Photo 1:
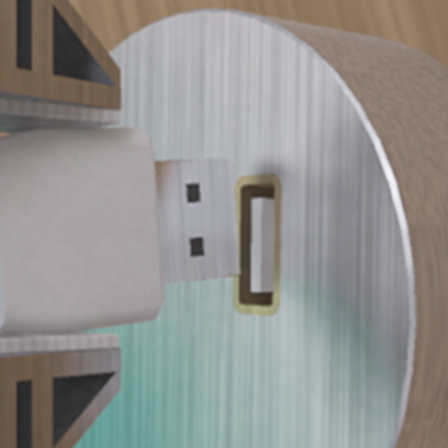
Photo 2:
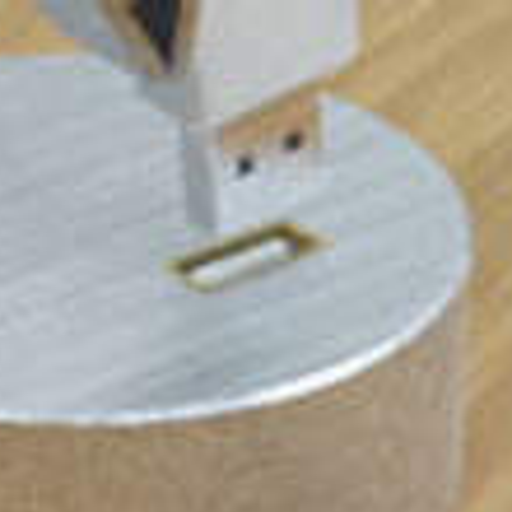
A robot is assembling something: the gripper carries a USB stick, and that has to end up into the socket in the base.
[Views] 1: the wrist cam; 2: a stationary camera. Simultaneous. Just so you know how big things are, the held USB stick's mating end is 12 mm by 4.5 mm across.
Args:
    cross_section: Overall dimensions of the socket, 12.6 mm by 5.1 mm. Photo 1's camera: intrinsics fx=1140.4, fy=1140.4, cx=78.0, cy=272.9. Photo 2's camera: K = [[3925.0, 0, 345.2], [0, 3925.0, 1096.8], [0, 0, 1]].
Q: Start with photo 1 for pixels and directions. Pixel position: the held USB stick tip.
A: (222, 217)
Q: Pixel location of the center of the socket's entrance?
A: (256, 244)
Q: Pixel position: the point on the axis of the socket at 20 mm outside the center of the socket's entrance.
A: (99, 240)
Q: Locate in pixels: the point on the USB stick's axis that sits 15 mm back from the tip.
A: (105, 227)
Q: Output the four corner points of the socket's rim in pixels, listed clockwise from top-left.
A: (240, 184), (275, 182), (273, 307), (238, 305)
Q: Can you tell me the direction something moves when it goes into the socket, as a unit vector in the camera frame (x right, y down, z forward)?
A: [0.82, 0.01, 0.58]
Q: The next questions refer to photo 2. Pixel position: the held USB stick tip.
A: (256, 205)
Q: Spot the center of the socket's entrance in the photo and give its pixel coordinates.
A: (246, 255)
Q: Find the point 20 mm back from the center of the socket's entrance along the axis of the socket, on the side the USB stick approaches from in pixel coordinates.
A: (247, 30)
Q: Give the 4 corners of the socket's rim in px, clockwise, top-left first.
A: (168, 266), (283, 222), (322, 244), (207, 289)
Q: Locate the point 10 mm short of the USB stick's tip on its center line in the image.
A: (248, 98)
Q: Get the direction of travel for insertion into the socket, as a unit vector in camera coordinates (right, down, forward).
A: [-0.02, 0.77, 0.64]
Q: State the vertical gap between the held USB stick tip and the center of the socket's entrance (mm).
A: 2.9
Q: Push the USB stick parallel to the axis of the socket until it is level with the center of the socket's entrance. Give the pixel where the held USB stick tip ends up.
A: (256, 237)
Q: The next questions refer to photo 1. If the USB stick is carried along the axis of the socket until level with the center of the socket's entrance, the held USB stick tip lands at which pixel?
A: (243, 218)
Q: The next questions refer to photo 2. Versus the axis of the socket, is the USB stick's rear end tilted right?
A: No
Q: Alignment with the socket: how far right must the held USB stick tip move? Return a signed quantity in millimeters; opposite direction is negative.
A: -0.8
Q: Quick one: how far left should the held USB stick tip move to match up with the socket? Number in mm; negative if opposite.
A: +0.8
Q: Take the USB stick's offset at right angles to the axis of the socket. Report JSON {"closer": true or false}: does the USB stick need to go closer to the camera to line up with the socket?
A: {"closer": true}
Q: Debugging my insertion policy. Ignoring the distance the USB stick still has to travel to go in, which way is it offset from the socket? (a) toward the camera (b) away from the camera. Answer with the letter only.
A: b
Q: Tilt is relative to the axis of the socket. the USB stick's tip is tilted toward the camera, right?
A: no
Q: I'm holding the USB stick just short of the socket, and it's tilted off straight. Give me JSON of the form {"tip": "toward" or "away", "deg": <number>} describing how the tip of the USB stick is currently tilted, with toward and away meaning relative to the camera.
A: {"tip": "away", "deg": 4}
